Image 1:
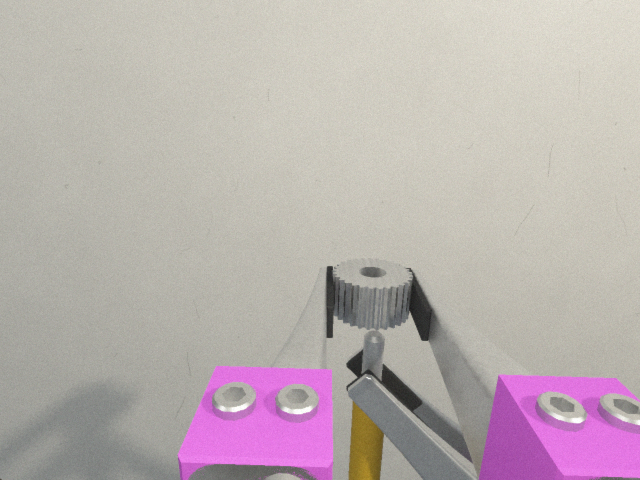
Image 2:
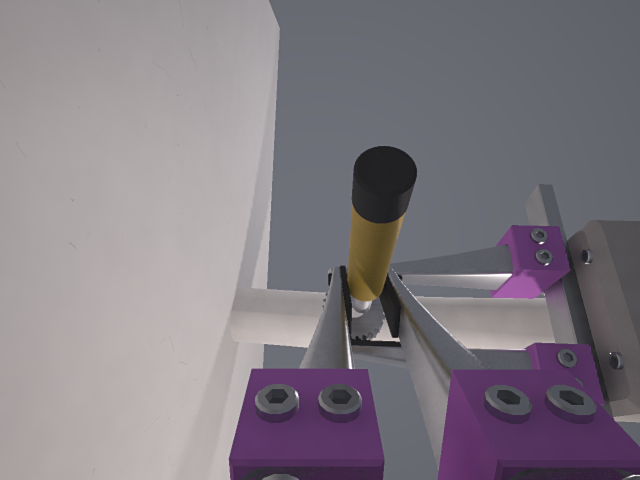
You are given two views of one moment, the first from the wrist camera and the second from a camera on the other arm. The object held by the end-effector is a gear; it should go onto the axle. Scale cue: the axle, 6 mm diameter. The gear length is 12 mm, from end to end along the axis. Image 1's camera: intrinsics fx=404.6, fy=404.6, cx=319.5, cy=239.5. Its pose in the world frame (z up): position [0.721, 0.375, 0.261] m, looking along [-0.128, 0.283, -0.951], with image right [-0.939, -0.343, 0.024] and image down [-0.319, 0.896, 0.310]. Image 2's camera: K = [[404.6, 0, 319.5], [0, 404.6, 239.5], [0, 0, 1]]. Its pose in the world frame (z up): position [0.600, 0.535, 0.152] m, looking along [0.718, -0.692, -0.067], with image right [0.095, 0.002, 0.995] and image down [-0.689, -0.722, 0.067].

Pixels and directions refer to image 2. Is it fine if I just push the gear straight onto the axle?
No. Move the gear 2.1 mm right and 1.3 mm towards the camera. Then push it straight on.
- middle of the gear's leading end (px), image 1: (369, 310)
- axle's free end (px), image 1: (374, 333)
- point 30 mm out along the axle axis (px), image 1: (381, 234)
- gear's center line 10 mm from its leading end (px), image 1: (371, 278)
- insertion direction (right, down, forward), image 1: [-0.02, 0.95, 0.31]
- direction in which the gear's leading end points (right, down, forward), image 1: [-0.02, 0.95, 0.31]
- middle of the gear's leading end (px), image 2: (354, 306)
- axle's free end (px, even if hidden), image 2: (361, 305)
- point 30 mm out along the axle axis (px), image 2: (356, 329)
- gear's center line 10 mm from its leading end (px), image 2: (353, 315)
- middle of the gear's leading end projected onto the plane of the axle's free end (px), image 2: (355, 300)
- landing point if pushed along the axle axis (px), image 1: (368, 329)
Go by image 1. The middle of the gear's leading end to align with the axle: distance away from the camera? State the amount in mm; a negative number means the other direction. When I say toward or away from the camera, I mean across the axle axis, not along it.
-1.7
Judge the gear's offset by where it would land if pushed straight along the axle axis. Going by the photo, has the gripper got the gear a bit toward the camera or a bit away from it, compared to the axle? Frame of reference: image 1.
A bit away from the camera, 1.7 mm.
